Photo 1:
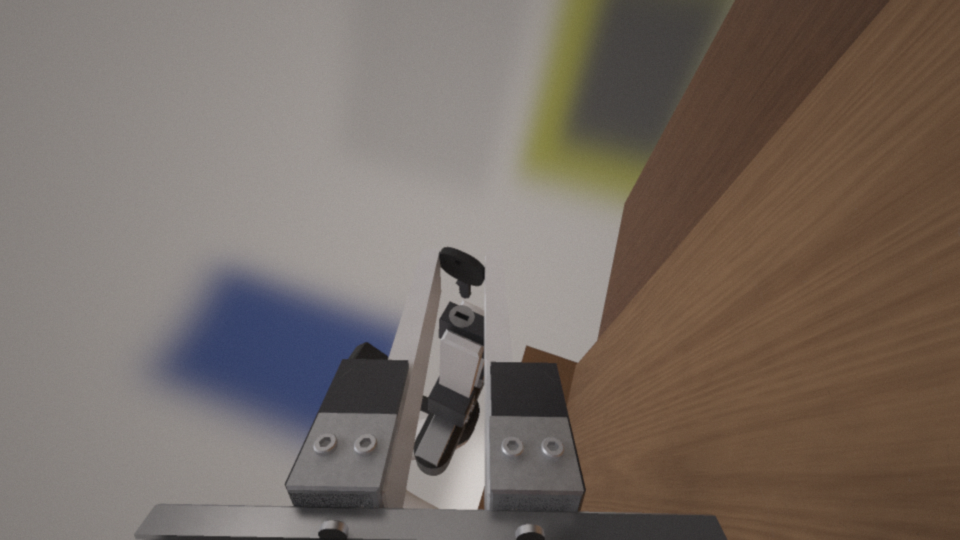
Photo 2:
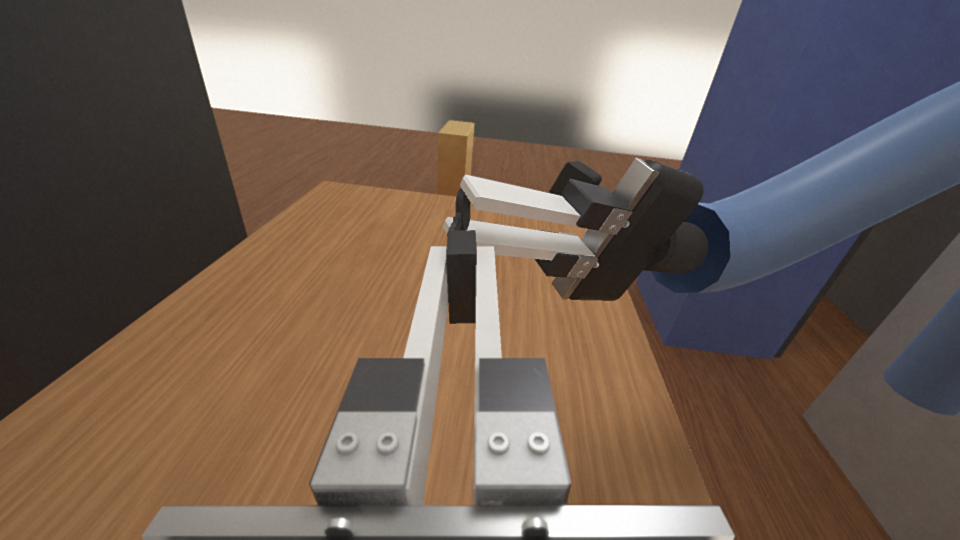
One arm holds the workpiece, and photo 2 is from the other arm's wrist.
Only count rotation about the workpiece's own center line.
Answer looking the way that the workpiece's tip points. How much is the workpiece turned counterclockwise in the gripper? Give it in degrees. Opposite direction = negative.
-26
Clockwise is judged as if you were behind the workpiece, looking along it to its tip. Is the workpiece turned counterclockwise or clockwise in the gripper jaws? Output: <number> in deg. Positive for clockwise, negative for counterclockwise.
26
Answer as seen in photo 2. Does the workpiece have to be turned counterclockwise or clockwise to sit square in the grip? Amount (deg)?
clockwise, 26 deg
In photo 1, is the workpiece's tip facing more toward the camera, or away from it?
away
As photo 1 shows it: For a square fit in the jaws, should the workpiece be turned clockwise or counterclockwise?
counterclockwise
